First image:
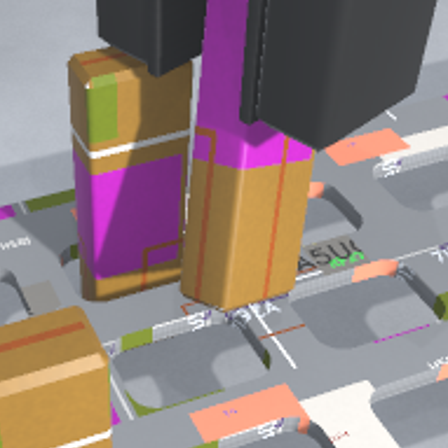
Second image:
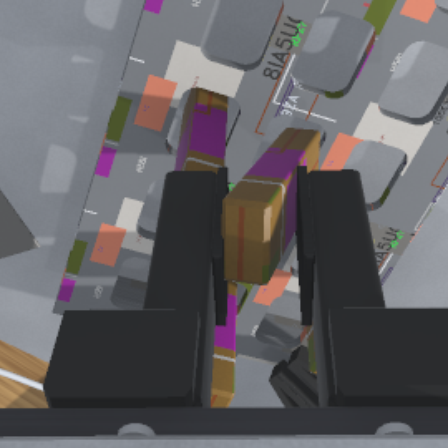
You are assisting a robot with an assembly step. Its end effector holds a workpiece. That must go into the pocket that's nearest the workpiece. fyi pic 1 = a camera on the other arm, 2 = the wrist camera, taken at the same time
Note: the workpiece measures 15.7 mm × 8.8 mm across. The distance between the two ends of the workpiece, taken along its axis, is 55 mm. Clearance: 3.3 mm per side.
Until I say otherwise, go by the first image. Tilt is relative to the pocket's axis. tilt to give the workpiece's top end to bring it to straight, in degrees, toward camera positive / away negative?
+24°
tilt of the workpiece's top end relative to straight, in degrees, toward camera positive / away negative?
-24°
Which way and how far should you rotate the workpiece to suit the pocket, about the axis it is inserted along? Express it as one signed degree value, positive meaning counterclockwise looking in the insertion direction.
-21°
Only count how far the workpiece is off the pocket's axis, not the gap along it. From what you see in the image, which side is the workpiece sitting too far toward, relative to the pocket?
The right
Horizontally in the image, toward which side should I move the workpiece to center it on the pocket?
The left.
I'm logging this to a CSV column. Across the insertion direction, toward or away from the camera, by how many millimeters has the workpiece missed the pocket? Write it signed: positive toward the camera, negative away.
-2.5
